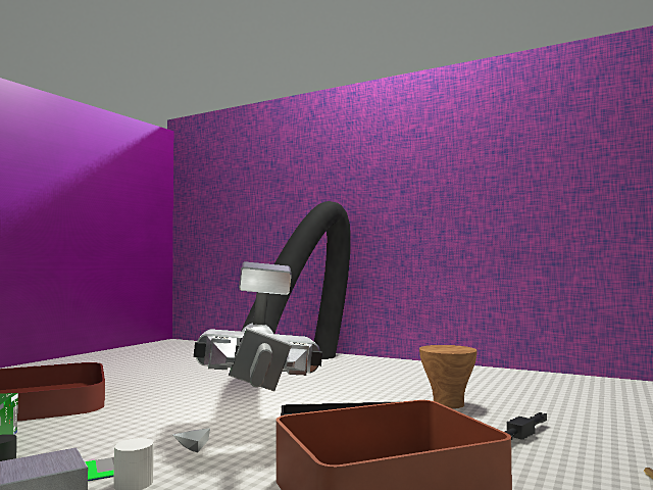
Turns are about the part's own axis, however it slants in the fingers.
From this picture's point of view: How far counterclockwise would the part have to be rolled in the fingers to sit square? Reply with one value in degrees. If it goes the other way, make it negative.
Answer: +15.2
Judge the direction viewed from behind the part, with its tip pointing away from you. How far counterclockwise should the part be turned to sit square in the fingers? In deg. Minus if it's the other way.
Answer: -15.2
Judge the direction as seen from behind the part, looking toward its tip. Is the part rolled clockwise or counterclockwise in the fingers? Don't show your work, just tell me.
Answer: Counterclockwise
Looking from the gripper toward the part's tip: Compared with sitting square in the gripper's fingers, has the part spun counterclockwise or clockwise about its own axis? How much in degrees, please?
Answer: 15.2° counterclockwise
